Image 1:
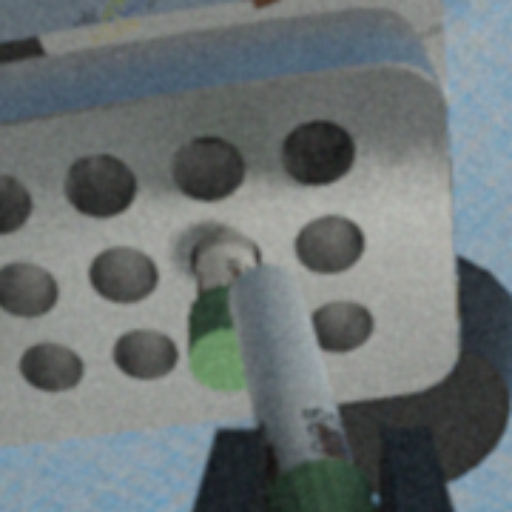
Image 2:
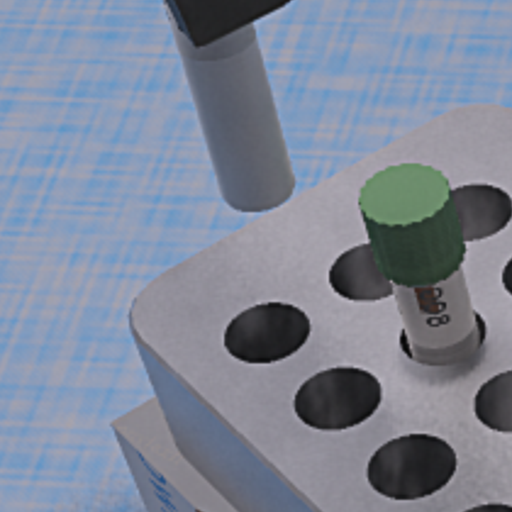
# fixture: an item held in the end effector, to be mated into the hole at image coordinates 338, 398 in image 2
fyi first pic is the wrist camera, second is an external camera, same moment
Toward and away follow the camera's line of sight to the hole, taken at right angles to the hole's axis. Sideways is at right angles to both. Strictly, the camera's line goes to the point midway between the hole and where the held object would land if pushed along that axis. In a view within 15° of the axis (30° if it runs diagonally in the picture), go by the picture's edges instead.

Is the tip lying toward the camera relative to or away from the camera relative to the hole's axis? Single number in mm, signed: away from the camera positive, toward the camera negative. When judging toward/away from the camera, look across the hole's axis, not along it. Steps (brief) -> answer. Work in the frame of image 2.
Image 2: tip at (259, 192), hole at (338, 398)
Image 1: tip at (263, 289), hole at (208, 170)
Let g be the gap along the axis, d the offset away from image 2's camera, and s the offset to the right in image 2
s ≈ -1.4 mm
In image 2 it looks 28.3 mm out along the axis: 0.72 g + 0.69 d = 28.3
In image 1 it looks 7.5 mm across the axis (right is positive): 0.98 d - 0.2 s = 7.5
Solving: g = 32.2 mm, d = 7.4 mm
=> 7.4
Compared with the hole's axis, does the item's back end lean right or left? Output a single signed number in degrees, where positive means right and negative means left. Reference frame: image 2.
2
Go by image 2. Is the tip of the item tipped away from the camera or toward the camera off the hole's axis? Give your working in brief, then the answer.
Tip at (259, 192)
20 mm back along its center line: (222, 60)
If it were straight, that would be at (220, 72)
The difference has a component of 12.7 px away from the camera
At about 5.04 px/mm, that's 12.7 / 5.04 = 2.5 mm
Its back end leans asin(2.5 / 20) = 7° that way, so its tip points toward the camera
=> Toward
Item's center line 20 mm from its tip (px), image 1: (289, 394)
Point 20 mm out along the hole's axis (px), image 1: (207, 239)
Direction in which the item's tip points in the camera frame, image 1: [-0.20, -0.63, 0.75]
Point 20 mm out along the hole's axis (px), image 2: (304, 293)
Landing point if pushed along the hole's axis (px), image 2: (316, 366)
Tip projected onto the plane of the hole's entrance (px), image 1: (254, 170)
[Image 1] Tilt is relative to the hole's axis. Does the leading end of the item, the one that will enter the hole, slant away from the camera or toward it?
toward
